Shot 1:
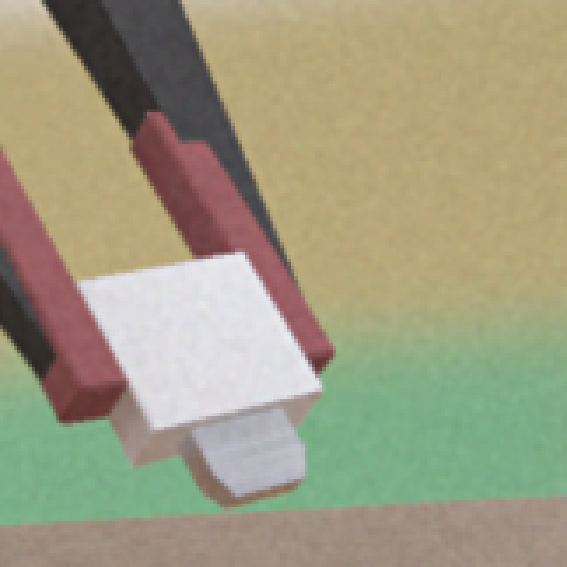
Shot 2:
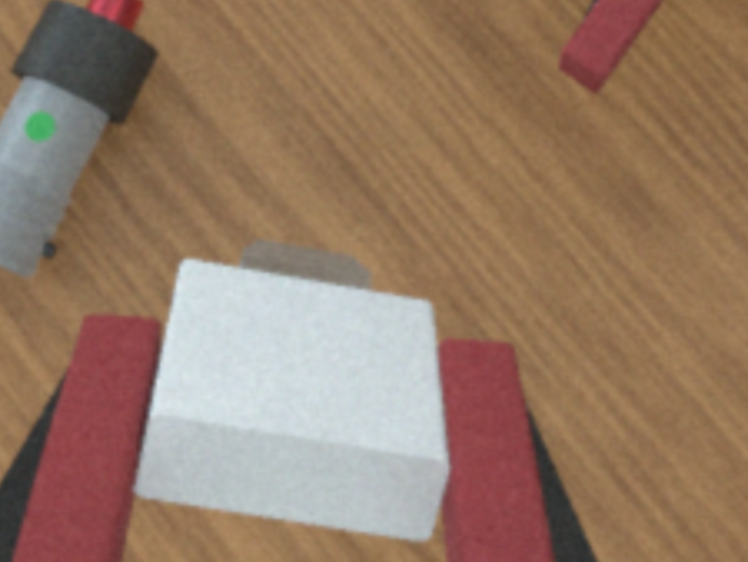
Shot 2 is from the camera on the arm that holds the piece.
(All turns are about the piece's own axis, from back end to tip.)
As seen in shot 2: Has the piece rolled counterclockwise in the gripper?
No

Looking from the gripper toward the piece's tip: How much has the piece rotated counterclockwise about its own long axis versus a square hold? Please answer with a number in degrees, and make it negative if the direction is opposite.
-6.7
